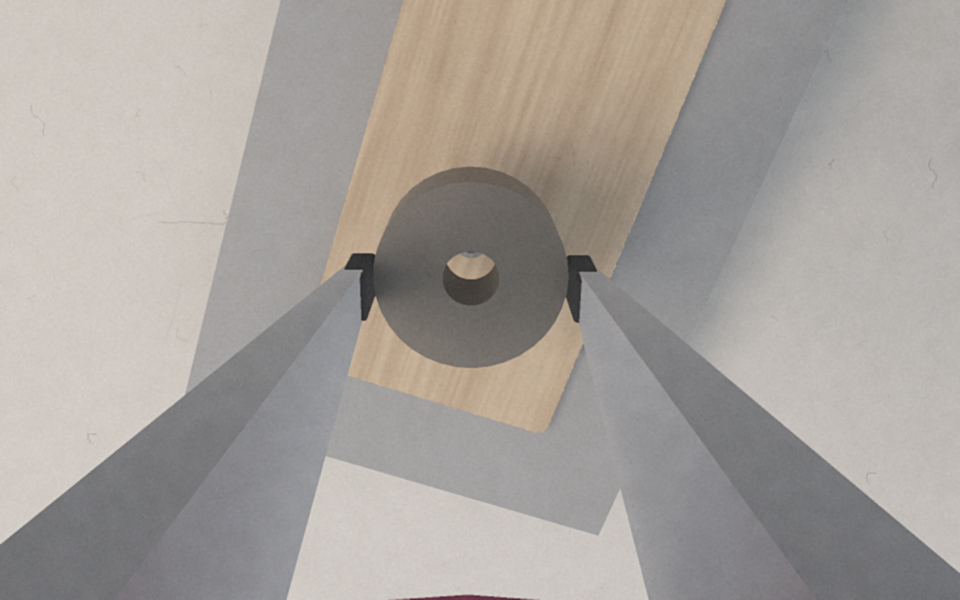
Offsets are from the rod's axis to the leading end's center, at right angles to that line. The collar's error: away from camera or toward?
Away from the camera.

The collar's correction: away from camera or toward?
Toward the camera.

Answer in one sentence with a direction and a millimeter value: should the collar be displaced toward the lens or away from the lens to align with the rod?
It should be displaced 1.8 mm toward the lens.
